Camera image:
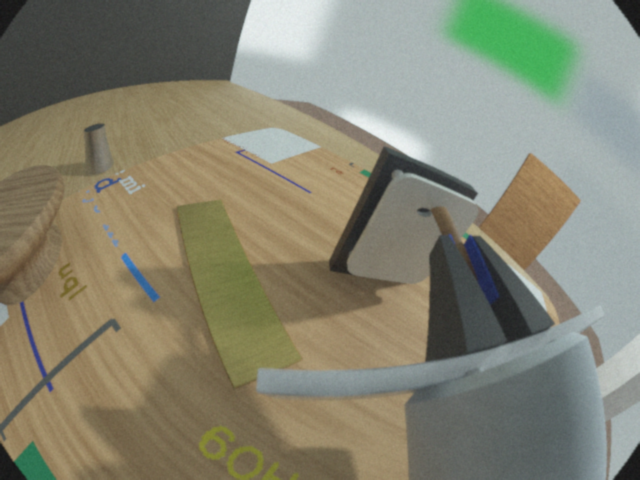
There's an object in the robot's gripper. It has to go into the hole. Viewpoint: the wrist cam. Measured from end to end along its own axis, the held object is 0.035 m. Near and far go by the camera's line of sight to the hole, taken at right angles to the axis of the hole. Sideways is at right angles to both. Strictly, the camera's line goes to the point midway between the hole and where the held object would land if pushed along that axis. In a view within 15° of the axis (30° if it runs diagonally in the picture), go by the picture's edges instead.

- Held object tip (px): (438, 209)
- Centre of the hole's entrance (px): (424, 212)
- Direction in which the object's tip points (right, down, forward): [-0.10, -0.83, 0.55]
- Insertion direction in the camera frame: [-0.03, -0.68, 0.74]
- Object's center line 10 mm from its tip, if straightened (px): (448, 223)
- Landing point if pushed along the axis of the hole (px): (435, 204)
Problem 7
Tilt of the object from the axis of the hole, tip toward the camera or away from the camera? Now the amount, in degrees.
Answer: 13 deg toward
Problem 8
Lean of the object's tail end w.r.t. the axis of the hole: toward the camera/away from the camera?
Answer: Away
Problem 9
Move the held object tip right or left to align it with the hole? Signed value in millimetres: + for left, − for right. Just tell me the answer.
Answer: 6.1
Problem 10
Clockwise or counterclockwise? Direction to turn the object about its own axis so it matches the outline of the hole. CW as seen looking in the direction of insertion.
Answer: Clockwise
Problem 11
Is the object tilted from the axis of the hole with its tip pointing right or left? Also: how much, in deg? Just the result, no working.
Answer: 6 deg right
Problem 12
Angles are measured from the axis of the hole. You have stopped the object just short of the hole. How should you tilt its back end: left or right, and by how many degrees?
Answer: Right, 6°
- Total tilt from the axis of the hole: 14 deg
